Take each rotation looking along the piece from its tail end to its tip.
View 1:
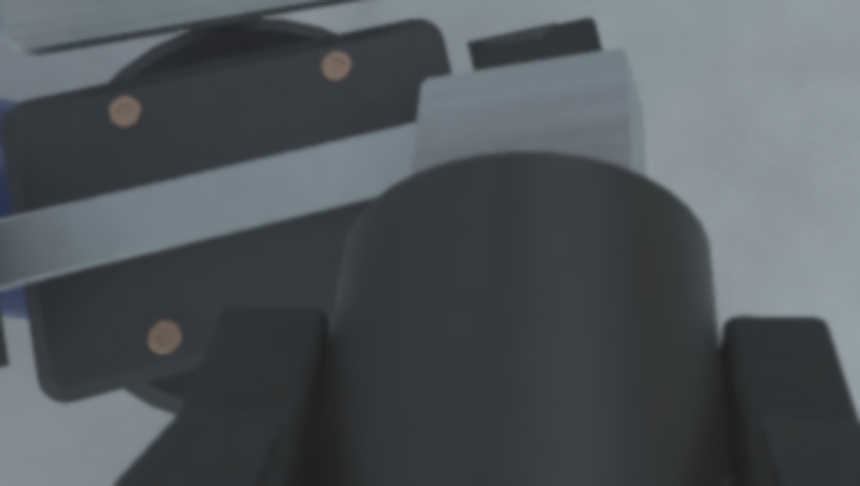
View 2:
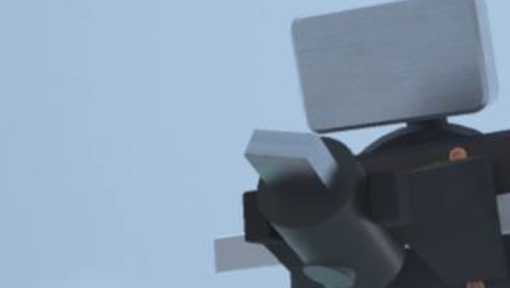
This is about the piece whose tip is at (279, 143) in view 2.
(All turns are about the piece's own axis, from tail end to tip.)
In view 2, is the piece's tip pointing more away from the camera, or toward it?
Toward
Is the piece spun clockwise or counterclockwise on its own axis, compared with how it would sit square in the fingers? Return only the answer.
Counterclockwise
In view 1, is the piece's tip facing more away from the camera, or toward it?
Away
